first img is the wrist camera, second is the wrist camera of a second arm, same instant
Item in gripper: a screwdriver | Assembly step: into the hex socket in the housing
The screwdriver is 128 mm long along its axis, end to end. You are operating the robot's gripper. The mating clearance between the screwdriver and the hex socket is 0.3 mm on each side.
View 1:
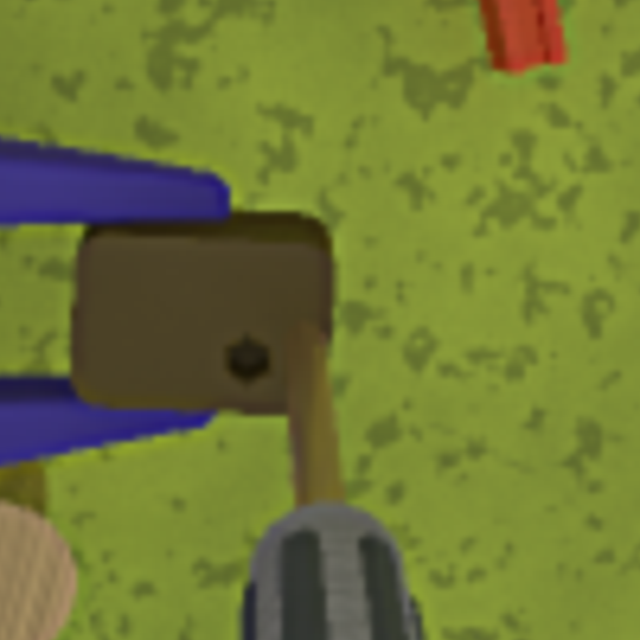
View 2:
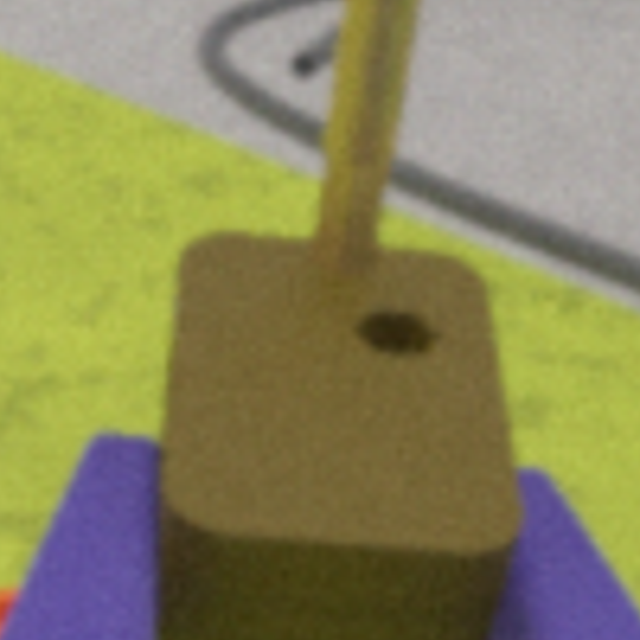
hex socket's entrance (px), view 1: (247, 361)
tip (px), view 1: (304, 337)
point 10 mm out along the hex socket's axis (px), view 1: (247, 387)
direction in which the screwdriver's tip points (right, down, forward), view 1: [-0.07, -0.48, 0.87]
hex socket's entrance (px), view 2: (397, 328)
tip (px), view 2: (342, 259)
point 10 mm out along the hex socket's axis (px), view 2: (419, 215)
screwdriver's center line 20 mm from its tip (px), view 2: (378, 27)
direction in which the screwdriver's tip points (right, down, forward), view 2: [-0.12, 0.78, 0.62]
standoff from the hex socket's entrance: 0.7 mm
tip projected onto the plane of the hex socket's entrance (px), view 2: (341, 266)
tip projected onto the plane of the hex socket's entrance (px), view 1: (304, 336)
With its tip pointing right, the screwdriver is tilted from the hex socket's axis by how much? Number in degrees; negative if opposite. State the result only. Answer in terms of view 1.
-0.6
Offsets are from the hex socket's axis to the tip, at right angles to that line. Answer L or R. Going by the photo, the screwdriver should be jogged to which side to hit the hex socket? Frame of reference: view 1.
L
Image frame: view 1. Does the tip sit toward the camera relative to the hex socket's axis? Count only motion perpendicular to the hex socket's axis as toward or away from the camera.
yes
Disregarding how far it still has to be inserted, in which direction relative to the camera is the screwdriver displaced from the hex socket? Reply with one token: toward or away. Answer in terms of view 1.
toward
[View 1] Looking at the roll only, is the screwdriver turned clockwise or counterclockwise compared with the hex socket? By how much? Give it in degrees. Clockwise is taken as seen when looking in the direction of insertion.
Hard to tell from this view: somewhere between 3.0 degrees clockwise and 29.0 degrees counterclockwise. A closer look or another angle would help.
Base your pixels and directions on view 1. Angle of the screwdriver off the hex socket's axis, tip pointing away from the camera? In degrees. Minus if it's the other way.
0.6
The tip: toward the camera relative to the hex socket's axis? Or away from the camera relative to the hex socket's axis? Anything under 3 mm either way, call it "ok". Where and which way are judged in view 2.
away
